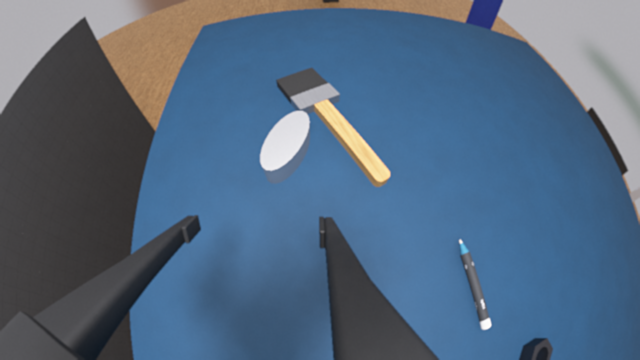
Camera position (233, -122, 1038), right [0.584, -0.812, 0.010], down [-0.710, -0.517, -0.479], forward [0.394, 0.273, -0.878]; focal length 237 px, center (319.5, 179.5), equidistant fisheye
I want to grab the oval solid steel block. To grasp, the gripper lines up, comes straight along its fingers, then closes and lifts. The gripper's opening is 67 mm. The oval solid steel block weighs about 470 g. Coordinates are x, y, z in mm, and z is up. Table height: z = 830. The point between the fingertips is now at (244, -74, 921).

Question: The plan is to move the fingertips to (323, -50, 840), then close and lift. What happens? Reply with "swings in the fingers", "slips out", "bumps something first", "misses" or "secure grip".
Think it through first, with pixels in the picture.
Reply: Open fingertips: (277, 174) and (345, 173)
Their height above the table: 10 mm
Way in: a finger hits the oval solid steel block at (272, 173).
Answer: bumps something first
